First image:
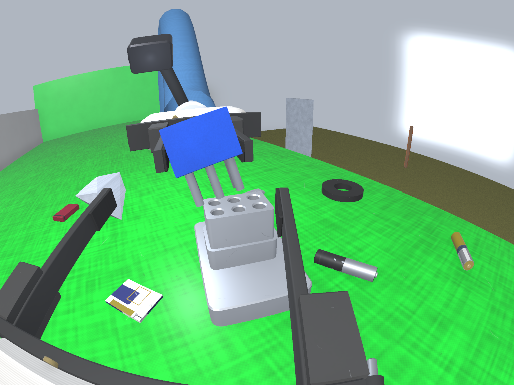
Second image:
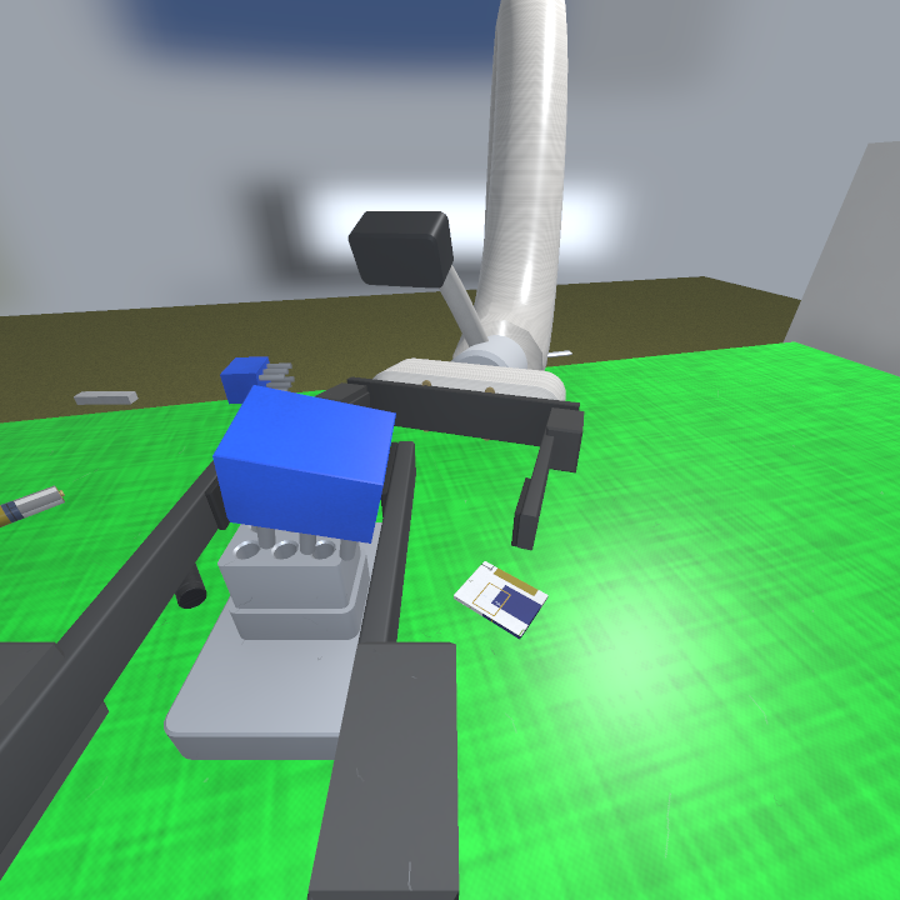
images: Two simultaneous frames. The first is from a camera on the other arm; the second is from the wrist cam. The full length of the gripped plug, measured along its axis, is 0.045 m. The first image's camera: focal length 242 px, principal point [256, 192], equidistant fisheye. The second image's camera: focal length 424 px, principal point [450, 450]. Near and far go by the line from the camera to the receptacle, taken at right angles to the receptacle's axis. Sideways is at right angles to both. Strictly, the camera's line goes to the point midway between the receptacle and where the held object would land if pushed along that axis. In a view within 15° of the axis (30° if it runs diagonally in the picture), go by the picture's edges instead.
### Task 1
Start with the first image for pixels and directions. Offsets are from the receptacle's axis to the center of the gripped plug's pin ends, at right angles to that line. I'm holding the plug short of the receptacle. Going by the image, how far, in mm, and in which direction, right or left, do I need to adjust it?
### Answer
9 mm, right
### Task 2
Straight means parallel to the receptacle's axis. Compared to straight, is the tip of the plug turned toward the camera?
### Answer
Yes
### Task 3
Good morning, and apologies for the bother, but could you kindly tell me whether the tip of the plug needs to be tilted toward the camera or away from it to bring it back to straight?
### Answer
Away
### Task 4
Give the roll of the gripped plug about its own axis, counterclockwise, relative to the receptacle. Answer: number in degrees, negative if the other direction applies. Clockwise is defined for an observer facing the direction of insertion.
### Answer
0
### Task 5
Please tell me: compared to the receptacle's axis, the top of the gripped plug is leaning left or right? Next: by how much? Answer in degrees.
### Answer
16° left
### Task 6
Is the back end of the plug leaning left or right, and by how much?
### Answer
Left, 16°
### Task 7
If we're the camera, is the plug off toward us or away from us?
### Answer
away from us
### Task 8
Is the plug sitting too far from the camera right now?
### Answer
Yes
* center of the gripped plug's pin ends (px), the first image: [219, 195]
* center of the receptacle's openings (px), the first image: [236, 203]
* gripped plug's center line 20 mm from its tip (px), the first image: [207, 162]
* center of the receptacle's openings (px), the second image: [290, 536]
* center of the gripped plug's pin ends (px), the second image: [312, 531]
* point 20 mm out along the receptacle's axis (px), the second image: [277, 488]
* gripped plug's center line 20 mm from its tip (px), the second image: [313, 494]
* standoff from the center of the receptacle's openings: 5 mm
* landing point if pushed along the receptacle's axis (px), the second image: [315, 543]
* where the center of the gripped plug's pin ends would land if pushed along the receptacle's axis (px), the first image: [220, 203]
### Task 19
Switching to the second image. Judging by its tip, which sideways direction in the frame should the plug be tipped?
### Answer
Right
